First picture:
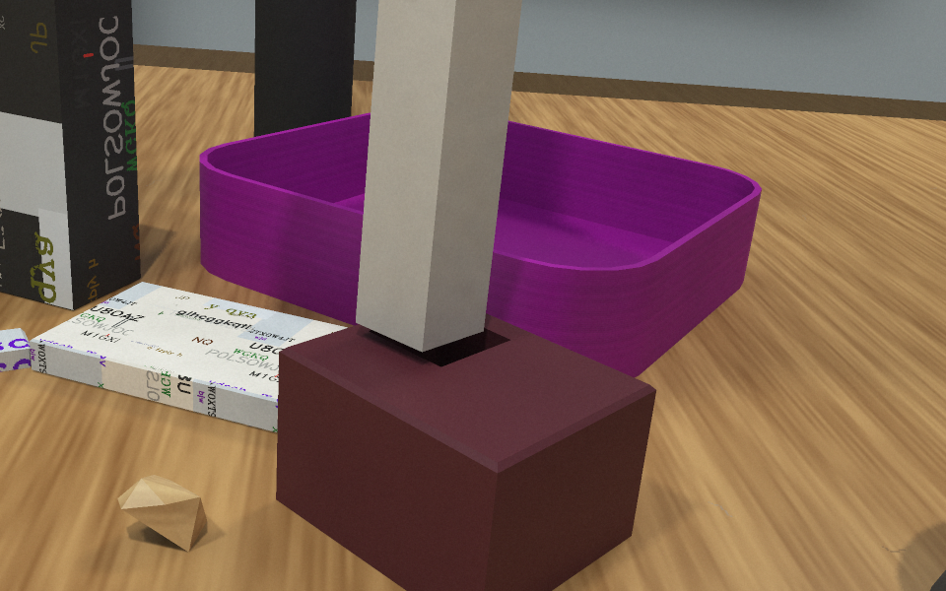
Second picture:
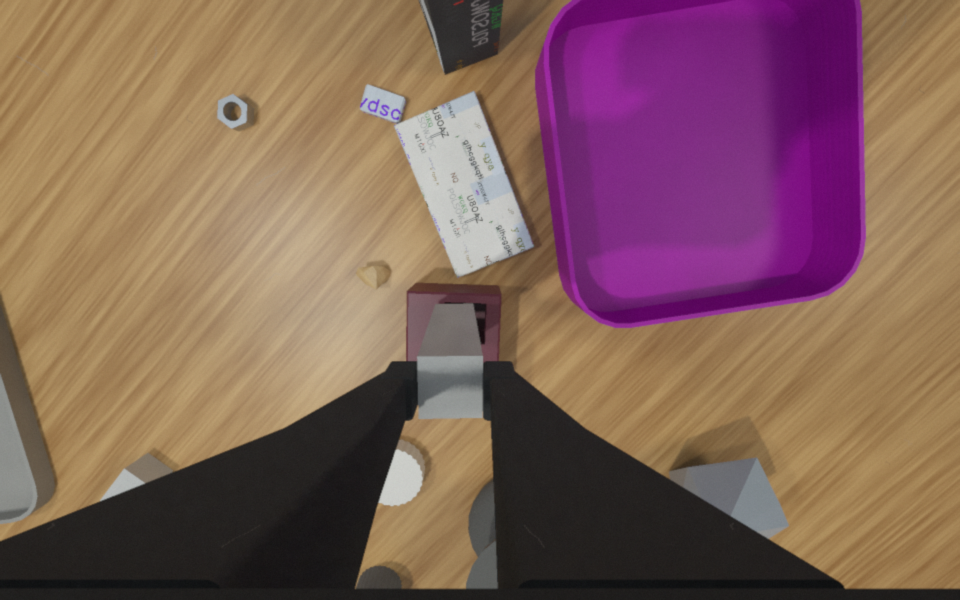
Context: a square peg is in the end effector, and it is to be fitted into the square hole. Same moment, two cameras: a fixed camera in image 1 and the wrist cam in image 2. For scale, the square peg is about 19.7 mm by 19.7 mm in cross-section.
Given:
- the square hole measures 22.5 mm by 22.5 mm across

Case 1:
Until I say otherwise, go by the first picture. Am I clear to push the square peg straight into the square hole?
No. Tilt the square peg's rear end 2 deg towards the camera, pivoting on its tip. Shift the square peg 5 mm right and 3 mm away from the camera. Then push it straight in.
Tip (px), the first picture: (420, 326)
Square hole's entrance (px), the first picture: (440, 335)
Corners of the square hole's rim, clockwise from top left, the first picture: (368, 331), (439, 307), (511, 339), (440, 367)
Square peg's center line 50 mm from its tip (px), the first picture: (441, 96)
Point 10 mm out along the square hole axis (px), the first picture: (443, 293)
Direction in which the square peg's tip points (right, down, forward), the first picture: [-0.11, 0.94, 0.32]
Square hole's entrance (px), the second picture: (464, 323)
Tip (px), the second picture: (454, 322)
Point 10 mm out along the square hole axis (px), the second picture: (464, 327)
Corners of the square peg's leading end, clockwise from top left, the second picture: (435, 303), (473, 303), (473, 340), (435, 340)
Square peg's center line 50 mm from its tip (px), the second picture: (453, 345)
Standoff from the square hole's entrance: 3 mm
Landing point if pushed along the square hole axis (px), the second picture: (454, 321)
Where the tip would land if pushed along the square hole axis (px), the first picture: (419, 339)
